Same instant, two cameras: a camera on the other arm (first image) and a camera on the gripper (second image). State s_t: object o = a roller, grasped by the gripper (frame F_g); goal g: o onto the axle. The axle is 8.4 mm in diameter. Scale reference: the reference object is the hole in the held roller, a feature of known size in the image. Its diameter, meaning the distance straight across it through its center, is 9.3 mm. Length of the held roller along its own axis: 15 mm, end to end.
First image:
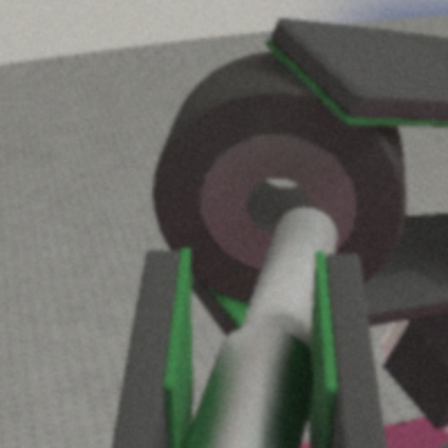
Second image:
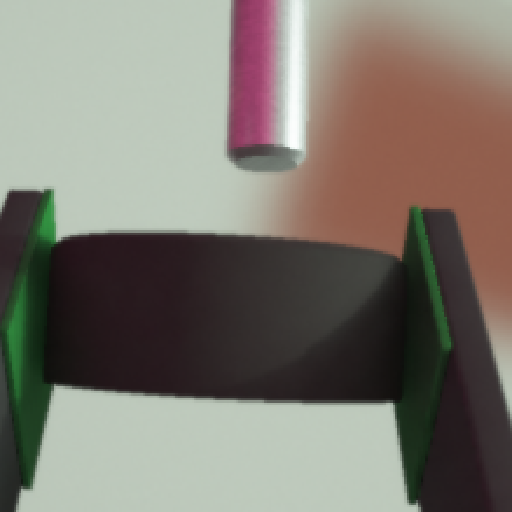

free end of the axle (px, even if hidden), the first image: (307,231)
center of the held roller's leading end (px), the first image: (278,206)
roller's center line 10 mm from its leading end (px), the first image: (283,175)
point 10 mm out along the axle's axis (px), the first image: (318,196)
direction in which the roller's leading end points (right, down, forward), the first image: [-0.05, 0.54, -0.84]
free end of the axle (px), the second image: (265,164)
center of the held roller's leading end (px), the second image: (229,253)
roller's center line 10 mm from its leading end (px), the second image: (224,347)
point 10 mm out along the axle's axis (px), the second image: (264,259)
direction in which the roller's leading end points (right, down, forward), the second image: [0.05, -0.99, 0.12]
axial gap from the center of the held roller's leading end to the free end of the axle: 9 mm
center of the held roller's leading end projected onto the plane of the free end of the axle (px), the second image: (231,175)
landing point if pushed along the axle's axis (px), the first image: (267,236)

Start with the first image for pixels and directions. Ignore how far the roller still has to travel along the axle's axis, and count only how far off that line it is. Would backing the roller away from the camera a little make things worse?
Yes

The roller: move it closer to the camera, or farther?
Closer

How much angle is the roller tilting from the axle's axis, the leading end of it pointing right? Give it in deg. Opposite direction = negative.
5.4

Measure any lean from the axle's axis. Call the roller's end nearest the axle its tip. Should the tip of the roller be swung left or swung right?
It should be swung left.

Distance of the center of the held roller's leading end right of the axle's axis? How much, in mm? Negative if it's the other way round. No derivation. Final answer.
-5
